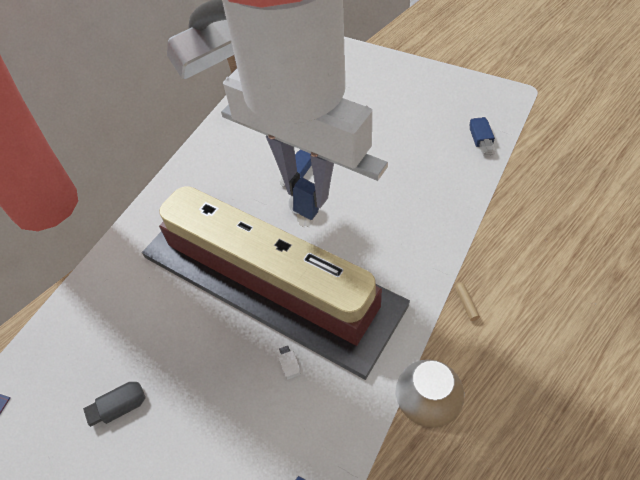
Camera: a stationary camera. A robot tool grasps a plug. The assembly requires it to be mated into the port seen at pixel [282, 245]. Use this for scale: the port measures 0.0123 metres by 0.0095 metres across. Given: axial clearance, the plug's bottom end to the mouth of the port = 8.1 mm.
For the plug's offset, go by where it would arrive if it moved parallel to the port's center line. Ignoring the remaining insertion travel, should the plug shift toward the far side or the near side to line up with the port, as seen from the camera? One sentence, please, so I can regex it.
It should shift toward the near side.

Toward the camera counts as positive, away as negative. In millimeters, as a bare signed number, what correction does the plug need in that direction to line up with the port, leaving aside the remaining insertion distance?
13.3

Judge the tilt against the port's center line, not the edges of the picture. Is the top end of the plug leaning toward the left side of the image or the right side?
Right side

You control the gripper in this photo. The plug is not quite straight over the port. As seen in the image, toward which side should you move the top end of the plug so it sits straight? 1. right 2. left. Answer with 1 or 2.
2

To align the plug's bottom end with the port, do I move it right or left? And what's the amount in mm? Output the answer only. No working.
Left, 20.9 mm

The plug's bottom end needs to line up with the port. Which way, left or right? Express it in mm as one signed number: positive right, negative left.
-20.9

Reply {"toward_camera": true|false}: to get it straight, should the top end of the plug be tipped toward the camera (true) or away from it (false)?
{"toward_camera": false}
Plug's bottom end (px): (305, 221)
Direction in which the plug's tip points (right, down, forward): [-0.05, 0.54, 0.84]
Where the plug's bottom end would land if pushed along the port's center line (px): (305, 227)
